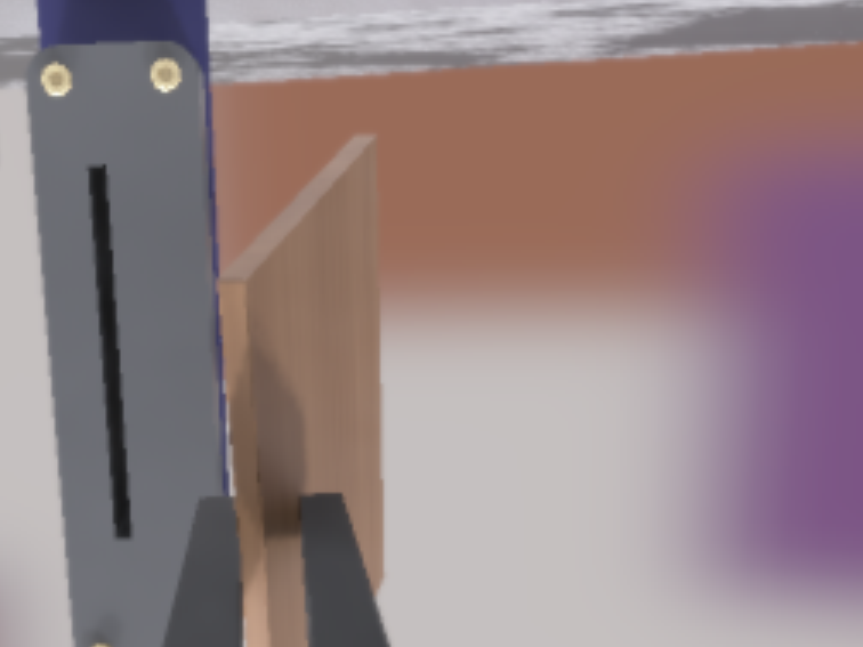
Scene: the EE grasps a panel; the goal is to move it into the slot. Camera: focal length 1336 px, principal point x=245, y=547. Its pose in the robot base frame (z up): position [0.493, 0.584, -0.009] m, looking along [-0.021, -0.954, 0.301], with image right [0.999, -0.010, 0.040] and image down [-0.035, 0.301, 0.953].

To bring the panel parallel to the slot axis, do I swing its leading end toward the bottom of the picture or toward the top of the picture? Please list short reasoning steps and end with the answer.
Leading end at x=371, y=373
50 mm back along its center line: x=279, y=538
If it were straight, that would be at x=407, y=454
The difference has a component of 91.7 px toward the bottom of the picture
At about 8.6 px/mm, that's 91.7 / 8.6 = 10.7 mm
Its tail end leans asin(10.7 / 50) = 12° that way, so its leading end points toward the top of the picture
So: down
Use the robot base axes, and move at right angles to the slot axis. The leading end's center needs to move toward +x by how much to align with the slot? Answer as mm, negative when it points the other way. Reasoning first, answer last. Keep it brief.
Move to the right ≈ -43.3 mm, along [1.00, 0.00, 0.04]
Move toward the bottom of the picture ≈ 6.3 mm, along [-0.04, 0.00, 1.00]
x: -43.3 × 1.0 + 6.3 × -0.04 = -43.6 mm
So: -43.6
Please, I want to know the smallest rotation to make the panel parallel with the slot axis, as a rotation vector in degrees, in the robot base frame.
[-12, 0, -17]
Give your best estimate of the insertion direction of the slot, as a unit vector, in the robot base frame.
[0.00, -1.00, 0.00]
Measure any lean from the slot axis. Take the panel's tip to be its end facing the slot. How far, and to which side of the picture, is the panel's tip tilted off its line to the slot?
16° to the right
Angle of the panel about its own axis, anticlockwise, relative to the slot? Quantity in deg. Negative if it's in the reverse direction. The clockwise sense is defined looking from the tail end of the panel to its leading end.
0
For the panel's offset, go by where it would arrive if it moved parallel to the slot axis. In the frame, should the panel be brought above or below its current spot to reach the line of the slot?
Below
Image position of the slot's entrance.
x=110, y=359
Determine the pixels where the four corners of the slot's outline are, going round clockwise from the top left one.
x=87, y=165, x=106, y=165, x=132, y=538, x=114, y=538
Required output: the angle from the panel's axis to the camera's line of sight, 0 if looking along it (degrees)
25
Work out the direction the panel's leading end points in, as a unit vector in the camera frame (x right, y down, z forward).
[0.29, -0.48, 0.83]
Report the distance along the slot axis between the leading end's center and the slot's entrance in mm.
Unclear from nearly end-on: probably 28 to 53 mm. A side view would settle it.
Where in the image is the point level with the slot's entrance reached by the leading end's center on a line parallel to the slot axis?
x=349, y=325
